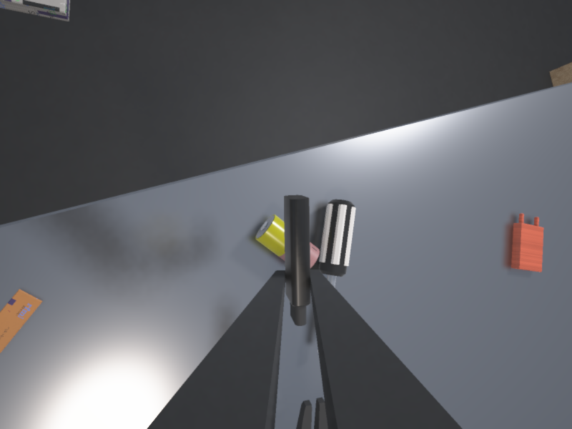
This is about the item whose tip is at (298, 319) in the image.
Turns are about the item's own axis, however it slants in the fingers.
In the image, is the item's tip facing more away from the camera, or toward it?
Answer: Away
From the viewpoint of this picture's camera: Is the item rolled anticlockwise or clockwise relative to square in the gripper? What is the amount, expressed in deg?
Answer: Anticlockwise, 14.2°
